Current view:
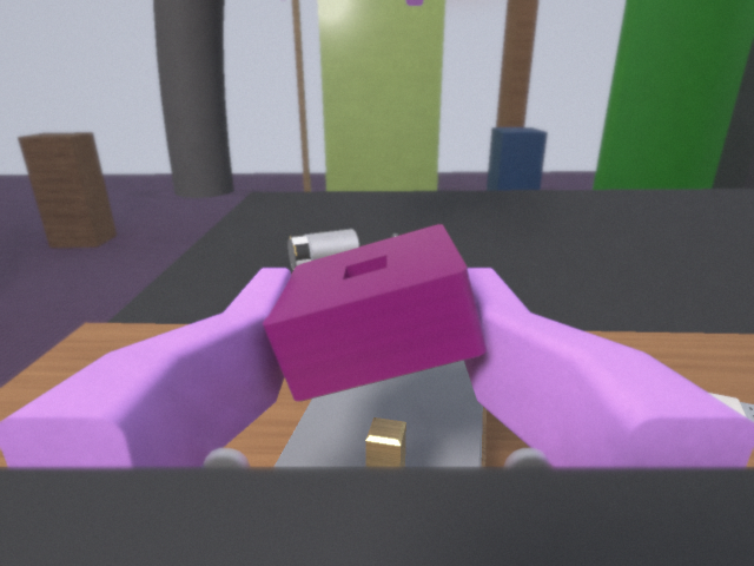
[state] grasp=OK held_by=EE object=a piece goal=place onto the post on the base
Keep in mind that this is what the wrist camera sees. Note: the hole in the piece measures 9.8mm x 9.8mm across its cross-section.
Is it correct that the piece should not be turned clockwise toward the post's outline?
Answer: No

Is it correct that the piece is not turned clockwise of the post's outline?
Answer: Yes

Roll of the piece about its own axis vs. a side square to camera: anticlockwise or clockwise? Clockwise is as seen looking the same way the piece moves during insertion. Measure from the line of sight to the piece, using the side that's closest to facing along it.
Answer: Clockwise

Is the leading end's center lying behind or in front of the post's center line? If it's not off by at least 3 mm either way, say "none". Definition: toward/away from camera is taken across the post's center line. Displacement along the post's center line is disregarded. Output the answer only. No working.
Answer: none

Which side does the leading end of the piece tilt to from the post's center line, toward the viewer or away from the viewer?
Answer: Toward

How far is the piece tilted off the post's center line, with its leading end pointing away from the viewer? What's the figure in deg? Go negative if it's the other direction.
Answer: -4

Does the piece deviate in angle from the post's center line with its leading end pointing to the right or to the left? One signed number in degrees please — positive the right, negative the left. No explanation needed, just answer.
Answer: 16
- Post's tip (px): (386, 428)
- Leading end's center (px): (387, 335)
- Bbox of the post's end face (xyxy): [369, 417, 402, 439]
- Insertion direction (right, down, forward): [0.00, 0.92, 0.39]
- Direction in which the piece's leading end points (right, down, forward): [0.28, 0.91, 0.31]

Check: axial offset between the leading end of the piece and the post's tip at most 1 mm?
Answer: No
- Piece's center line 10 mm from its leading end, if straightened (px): (387, 296)
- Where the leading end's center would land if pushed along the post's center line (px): (387, 428)
